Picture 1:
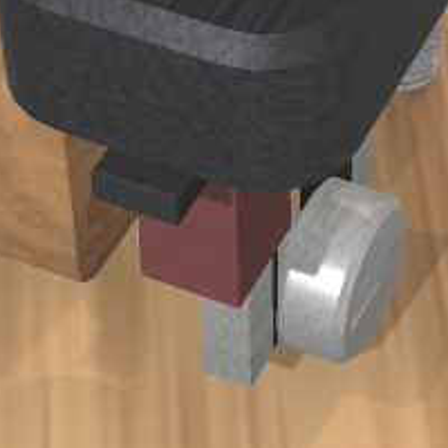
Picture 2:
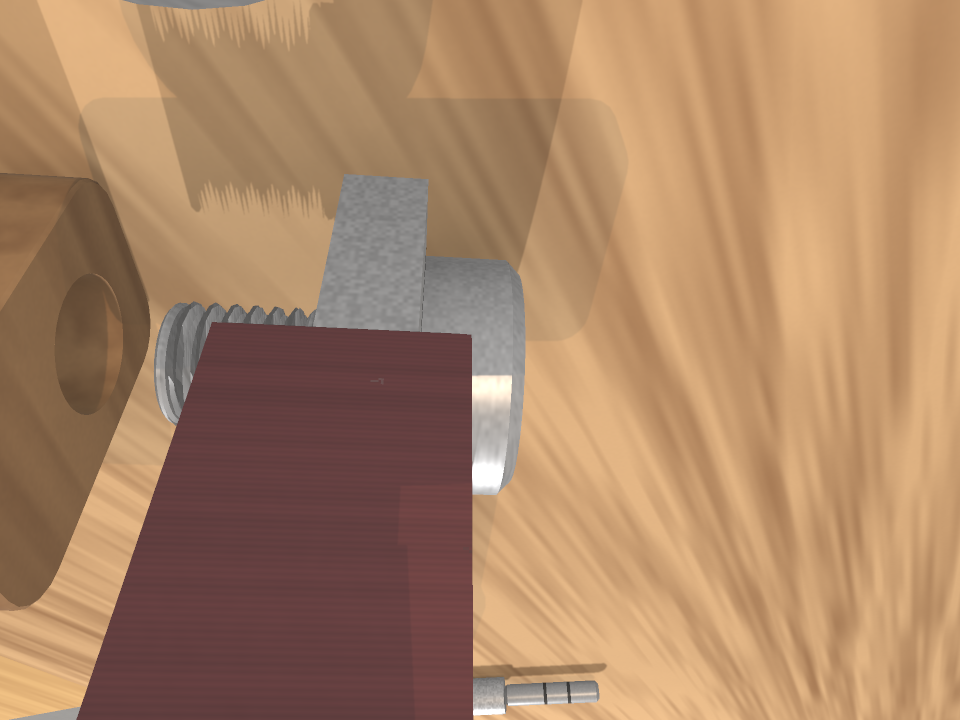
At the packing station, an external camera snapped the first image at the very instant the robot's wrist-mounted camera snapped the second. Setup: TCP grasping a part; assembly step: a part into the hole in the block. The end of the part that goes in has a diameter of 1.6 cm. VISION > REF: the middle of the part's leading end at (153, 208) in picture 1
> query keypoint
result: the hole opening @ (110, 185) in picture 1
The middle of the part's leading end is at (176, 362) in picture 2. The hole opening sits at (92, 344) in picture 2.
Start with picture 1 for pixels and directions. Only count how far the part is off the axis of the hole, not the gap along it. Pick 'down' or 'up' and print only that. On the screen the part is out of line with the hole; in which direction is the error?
down
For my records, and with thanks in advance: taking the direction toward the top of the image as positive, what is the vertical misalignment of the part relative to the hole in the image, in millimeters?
-1 mm
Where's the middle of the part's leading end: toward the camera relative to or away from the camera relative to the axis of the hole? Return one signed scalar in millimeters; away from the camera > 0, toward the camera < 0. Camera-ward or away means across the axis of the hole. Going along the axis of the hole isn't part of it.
-2
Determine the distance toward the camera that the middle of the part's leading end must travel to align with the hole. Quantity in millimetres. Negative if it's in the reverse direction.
-2
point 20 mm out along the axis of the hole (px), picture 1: (210, 219)
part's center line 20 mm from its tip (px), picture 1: (255, 242)
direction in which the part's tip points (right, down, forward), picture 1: [-0.90, -0.30, 0.30]
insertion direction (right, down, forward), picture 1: [-0.90, -0.30, 0.30]
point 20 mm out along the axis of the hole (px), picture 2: (255, 351)
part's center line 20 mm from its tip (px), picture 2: (335, 369)
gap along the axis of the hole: 10 mm
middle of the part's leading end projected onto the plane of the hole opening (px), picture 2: (96, 359)
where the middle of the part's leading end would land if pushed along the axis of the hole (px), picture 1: (104, 191)
